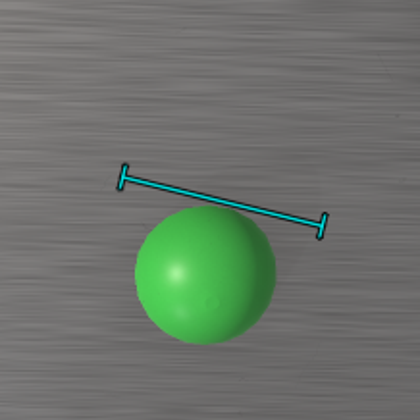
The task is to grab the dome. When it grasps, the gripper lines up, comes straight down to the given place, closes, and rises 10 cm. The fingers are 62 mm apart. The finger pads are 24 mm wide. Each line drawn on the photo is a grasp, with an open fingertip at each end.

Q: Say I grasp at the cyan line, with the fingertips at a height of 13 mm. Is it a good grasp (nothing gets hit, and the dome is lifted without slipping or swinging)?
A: No.
